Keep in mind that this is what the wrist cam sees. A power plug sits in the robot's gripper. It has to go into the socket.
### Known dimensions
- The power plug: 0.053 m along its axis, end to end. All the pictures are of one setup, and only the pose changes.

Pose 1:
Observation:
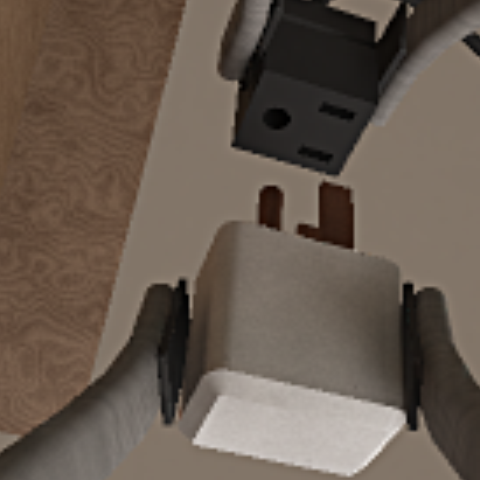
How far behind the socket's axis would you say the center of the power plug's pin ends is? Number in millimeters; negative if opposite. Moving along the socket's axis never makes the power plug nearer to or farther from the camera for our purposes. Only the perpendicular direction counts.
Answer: -0.1

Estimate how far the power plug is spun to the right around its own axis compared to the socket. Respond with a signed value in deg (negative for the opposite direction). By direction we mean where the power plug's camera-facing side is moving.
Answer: 0

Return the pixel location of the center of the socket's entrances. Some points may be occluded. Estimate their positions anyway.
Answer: [303, 126]

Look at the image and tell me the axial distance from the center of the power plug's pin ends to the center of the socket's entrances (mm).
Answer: 21.2

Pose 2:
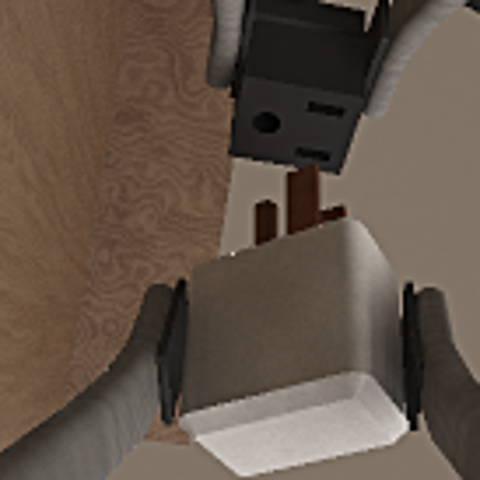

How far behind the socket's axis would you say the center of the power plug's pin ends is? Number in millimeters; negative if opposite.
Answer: 1.6

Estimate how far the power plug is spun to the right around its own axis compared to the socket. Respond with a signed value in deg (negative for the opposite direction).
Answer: -37

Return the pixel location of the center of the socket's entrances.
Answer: [294, 128]

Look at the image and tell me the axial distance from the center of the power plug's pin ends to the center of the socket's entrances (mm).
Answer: 17.7

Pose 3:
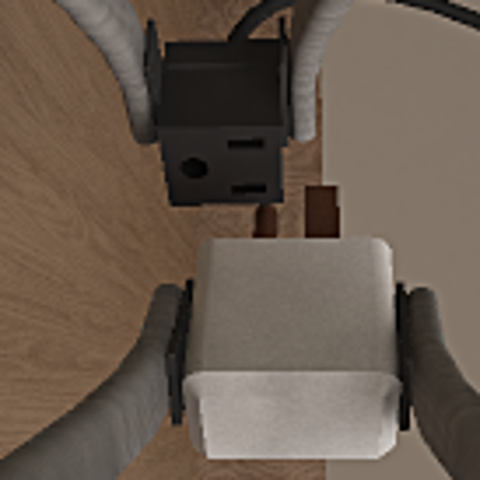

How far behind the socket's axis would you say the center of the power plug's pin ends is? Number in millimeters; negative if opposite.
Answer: -0.9

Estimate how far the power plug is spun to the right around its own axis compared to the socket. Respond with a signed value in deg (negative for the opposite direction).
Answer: 0

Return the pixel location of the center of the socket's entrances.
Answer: [222, 167]

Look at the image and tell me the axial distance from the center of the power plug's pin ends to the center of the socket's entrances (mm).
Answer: 13.0

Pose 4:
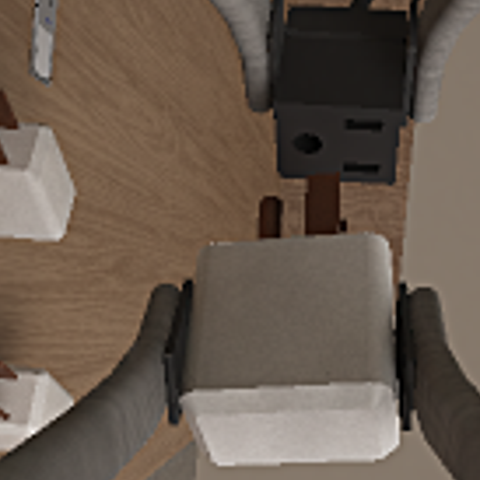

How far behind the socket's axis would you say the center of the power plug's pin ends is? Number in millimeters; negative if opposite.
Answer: 2.9

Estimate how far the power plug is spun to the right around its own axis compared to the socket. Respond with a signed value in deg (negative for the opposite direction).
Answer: -7

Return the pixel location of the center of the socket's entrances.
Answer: [336, 145]

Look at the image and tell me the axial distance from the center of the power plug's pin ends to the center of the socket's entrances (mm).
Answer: 12.5

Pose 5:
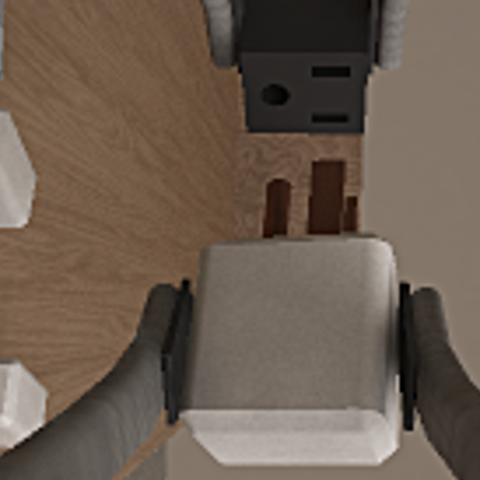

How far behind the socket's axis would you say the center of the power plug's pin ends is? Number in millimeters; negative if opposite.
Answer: 2.8

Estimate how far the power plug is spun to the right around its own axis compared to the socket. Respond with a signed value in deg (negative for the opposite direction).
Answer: -11

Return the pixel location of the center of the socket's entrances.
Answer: [304, 95]

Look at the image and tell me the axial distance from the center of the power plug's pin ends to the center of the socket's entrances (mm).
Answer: 19.8

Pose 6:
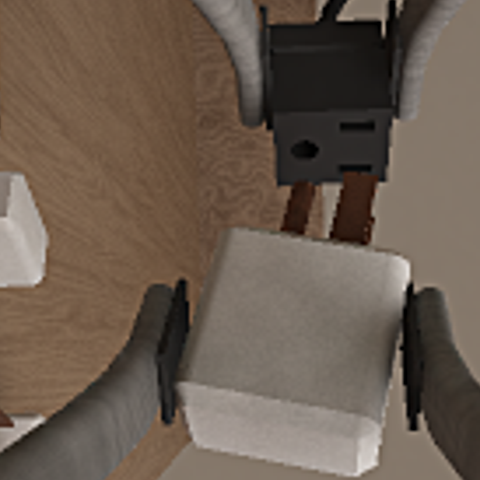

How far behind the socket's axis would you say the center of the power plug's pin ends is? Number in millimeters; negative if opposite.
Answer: -9.6

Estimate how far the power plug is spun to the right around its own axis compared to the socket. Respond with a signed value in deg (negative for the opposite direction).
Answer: 0

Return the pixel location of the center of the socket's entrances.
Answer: [332, 149]

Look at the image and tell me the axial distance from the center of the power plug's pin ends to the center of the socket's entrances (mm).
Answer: 20.1

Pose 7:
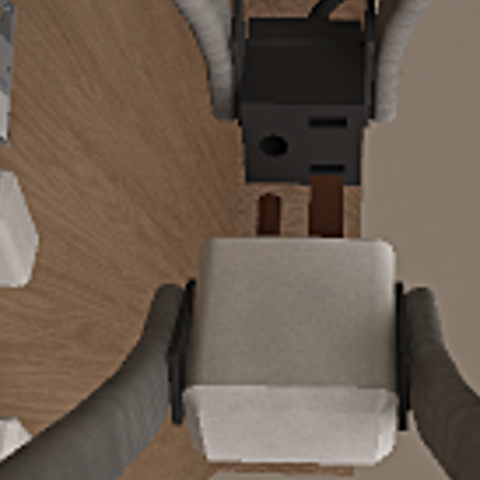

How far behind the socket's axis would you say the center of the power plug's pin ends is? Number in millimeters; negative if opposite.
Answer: 0.0

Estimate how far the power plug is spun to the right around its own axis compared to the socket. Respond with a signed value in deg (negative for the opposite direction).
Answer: 0

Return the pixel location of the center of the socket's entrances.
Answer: [302, 146]

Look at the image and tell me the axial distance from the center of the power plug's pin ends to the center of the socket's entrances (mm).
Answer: 15.2

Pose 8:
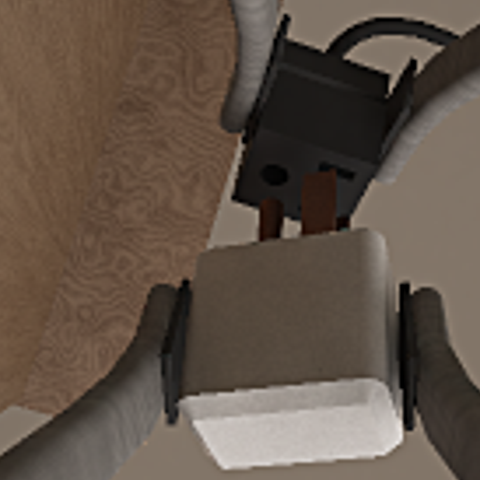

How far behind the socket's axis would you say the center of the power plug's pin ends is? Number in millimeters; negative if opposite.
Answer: -1.6

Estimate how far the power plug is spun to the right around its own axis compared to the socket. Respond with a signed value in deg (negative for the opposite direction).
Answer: -31

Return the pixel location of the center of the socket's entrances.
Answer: [302, 184]

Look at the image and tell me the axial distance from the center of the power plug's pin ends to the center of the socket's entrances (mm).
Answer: 5.8
